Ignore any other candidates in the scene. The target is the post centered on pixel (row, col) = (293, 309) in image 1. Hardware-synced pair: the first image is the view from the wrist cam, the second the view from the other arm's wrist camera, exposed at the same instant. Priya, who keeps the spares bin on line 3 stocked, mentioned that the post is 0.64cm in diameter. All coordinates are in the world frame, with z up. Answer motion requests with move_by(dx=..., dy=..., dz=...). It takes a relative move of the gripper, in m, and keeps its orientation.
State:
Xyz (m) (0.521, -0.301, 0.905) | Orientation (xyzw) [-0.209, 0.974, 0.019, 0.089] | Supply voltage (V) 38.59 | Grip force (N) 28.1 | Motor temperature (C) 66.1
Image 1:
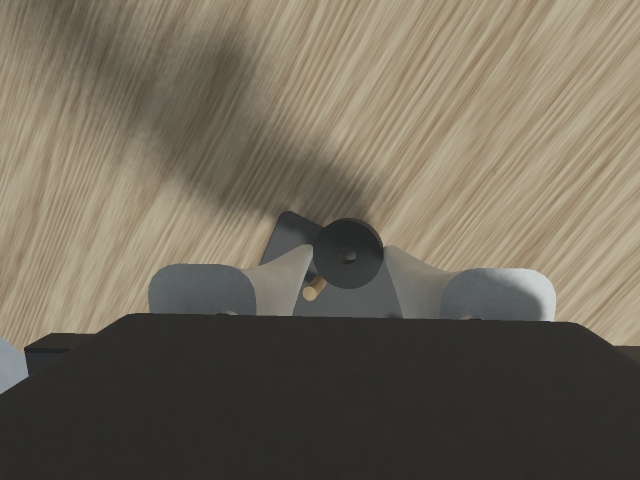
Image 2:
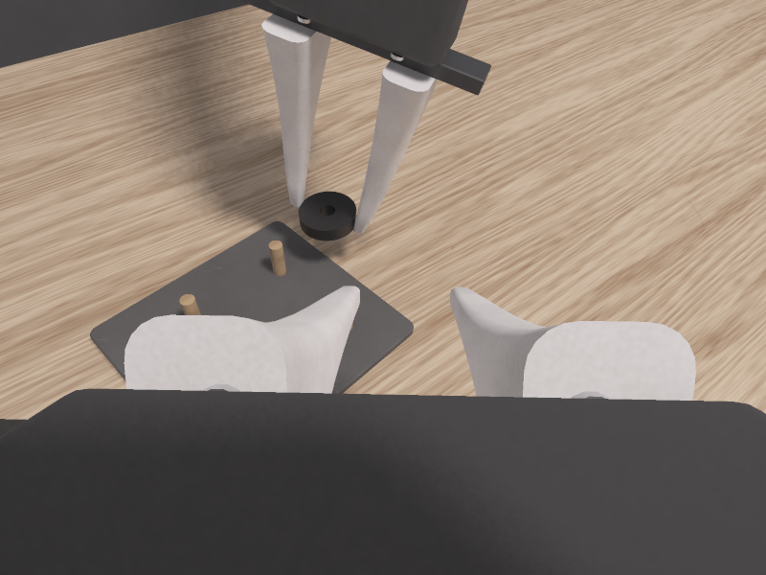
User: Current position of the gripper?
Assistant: (0.521, -0.301, 0.905)
